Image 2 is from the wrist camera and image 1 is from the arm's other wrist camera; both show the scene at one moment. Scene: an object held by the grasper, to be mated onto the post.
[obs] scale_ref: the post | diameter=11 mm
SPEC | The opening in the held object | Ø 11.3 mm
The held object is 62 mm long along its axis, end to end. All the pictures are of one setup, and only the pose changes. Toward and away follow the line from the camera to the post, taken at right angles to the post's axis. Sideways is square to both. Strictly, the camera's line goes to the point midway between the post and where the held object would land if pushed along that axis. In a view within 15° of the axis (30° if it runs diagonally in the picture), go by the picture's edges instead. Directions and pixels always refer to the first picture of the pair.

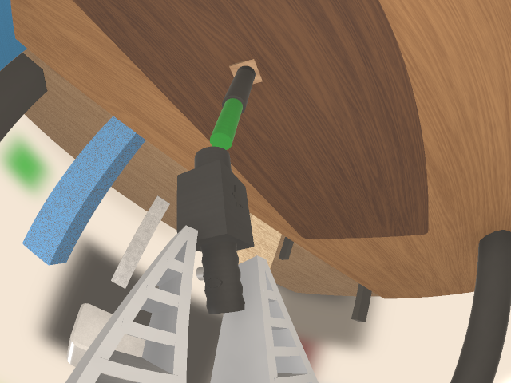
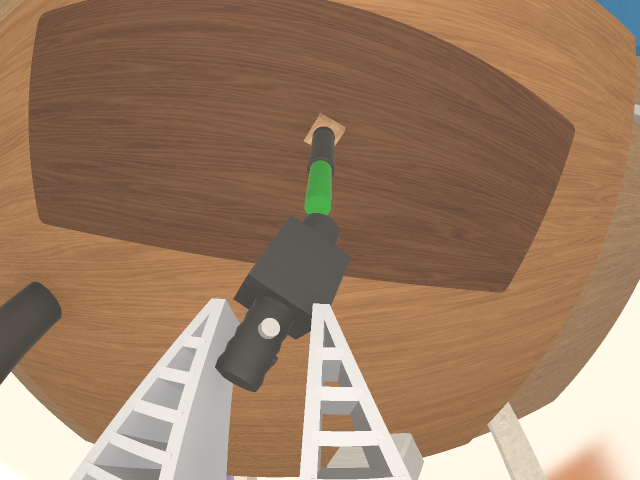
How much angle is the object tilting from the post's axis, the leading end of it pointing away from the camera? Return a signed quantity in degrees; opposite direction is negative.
-5
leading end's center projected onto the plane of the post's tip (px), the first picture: [218, 138]
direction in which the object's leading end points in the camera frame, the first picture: [-0.15, -0.88, 0.45]
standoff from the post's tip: 13 mm

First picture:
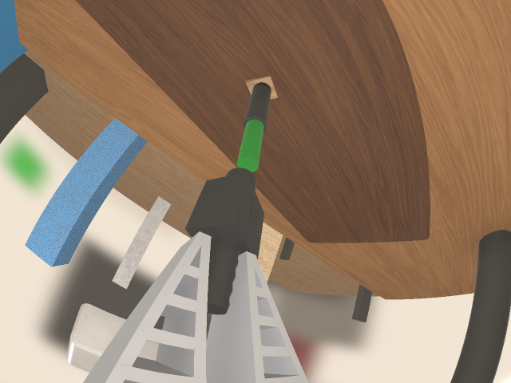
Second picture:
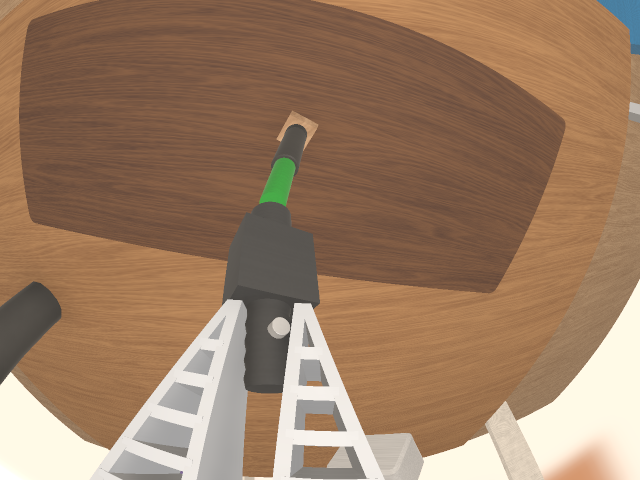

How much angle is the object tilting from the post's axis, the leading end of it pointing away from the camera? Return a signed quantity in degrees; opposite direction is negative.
+10
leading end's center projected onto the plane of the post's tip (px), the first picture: [244, 165]
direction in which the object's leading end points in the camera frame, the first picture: [0.13, -0.66, 0.74]
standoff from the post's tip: 10 mm

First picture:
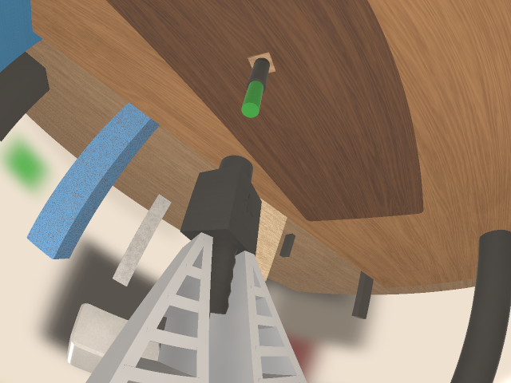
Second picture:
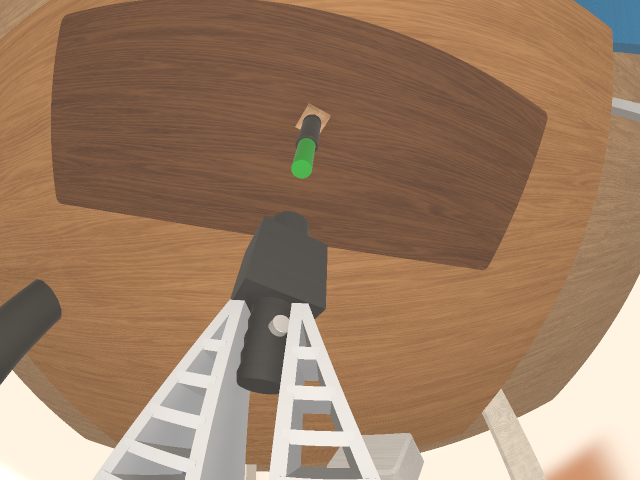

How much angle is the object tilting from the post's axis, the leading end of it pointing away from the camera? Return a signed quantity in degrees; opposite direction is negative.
0
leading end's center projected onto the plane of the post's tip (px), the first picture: [250, 110]
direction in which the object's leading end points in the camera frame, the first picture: [0.11, -0.79, 0.61]
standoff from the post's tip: 49 mm

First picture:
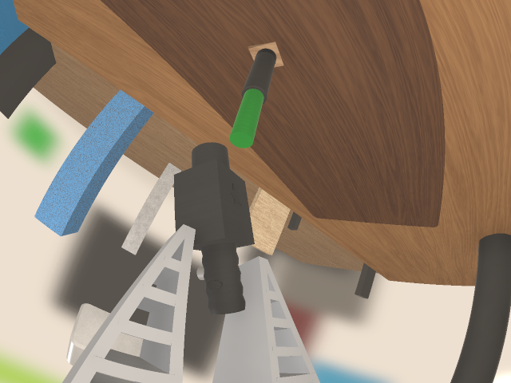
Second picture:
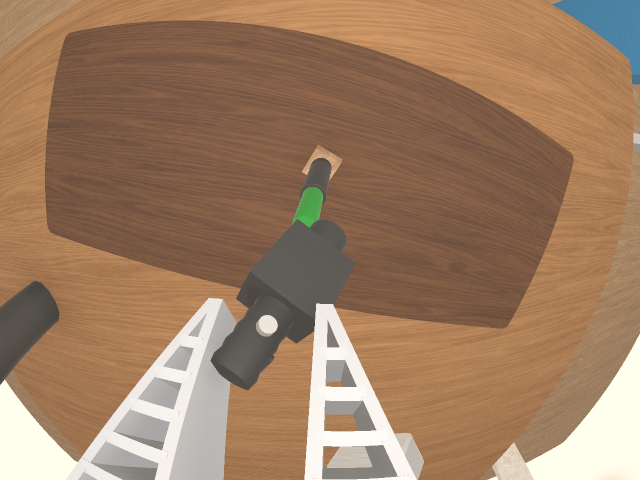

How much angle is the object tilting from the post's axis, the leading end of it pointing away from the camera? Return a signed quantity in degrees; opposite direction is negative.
-2
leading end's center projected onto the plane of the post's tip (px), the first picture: [217, 131]
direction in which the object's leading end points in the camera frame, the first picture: [-0.16, -0.92, 0.36]
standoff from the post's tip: 12 mm

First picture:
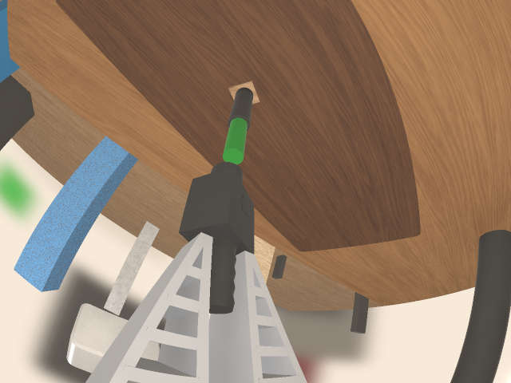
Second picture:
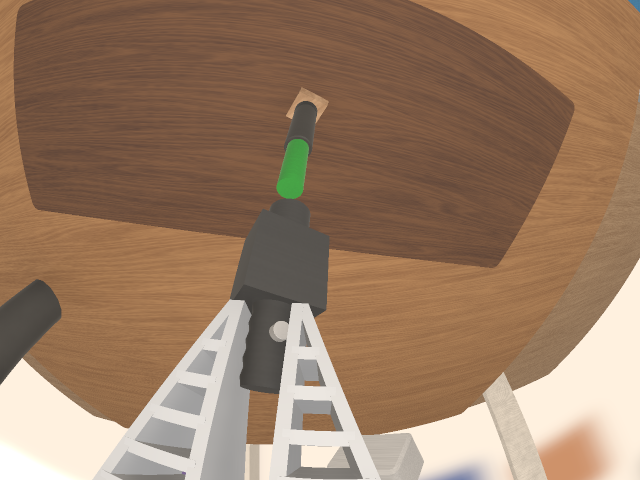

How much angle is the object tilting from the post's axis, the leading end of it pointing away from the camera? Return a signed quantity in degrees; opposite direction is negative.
+2
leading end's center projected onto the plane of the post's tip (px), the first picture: [230, 155]
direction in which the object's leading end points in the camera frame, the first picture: [-0.01, -0.71, 0.70]
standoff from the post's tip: 15 mm

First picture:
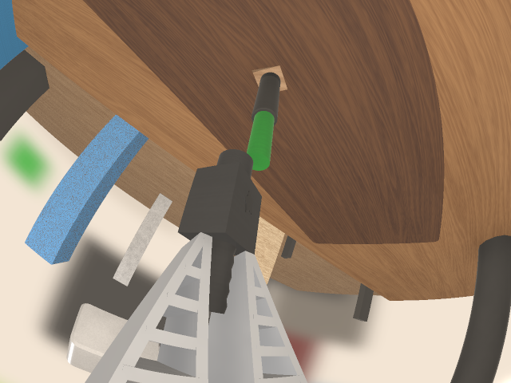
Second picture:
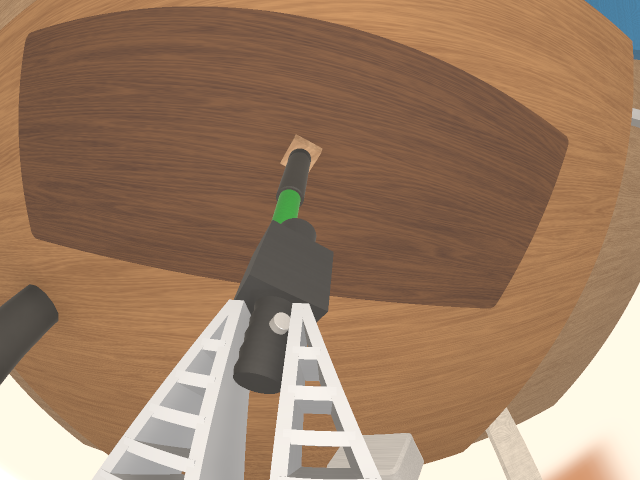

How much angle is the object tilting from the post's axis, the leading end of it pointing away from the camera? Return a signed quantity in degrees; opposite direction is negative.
-5
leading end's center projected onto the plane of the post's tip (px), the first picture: [236, 159]
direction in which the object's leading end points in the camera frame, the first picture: [0.12, -0.84, 0.53]
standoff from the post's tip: 1 mm
